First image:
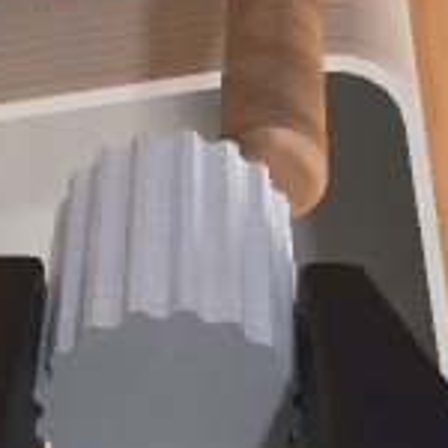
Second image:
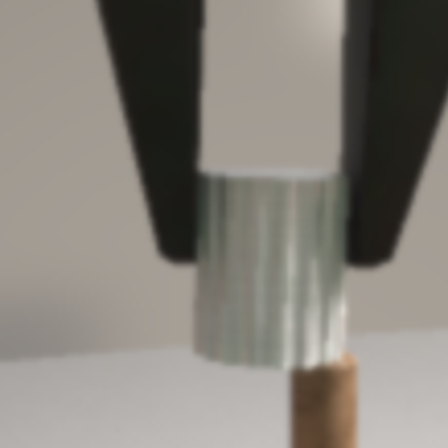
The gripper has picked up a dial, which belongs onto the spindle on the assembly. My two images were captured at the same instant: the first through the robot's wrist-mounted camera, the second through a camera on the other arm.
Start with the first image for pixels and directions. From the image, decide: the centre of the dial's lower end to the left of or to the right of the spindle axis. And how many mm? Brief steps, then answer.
Leading end at [173, 229], spindle at [270, 184]
Gap along the axis ≈ 1.2 mm
Pushed straight on, it lands at [174, 221]
Its miss has a component of 94.2 px to the left
Scale that way ≈ 12.63 px/mm
Offset = 94.2 / 12.63 = 7.5 mm
Final answer: left, 7.5 mm
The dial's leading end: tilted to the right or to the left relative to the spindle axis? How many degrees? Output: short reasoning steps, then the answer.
Leading end at [173, 229]
20 mm back along its center line: [169, 394]
If it were straight, that would be at [156, 387]
The difference has a component of 13.1 px to the right
At about 14.42 px/mm, that's 13.1 / 14.42 = 0.9 mm
Its back end leans asin(0.9 / 20) = 3° that way, so its leading end points to the left
Final answer: left, 3°
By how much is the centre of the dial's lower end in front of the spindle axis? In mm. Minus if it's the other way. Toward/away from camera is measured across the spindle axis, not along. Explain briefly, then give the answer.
The first image: leading end at [173, 229], spindle at [270, 184]
The second image: leading end at [267, 351], spindle at [323, 352]
Let g be the gap along the axis, d the offset away from the first image's camera, and s the offset to the right in the first image
s ≈ -7.5 mm
In the first image it looks 3.7 mm out along the axis: 0.52 g + 0.85 d + 0.05 s = 3.7
In the second image it looks 0.2 mm out along the axis: 0.98 g - 0.2 d + 0.02 s = 0.2
Solving: g = 1.2 mm, d = 4.1 mm
Final answer: -4.1
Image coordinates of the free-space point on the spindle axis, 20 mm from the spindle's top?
[268, 337]
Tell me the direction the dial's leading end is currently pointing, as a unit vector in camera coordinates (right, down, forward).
[-0.02, -0.60, 0.80]
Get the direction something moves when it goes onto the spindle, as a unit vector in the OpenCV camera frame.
[0.02, -0.58, 0.82]
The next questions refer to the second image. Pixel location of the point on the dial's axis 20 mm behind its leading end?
[272, 191]
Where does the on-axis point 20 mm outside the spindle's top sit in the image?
[322, 197]
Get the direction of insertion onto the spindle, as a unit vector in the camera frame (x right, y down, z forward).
[0.01, 0.95, 0.31]
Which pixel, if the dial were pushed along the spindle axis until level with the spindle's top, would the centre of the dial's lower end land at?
[267, 360]
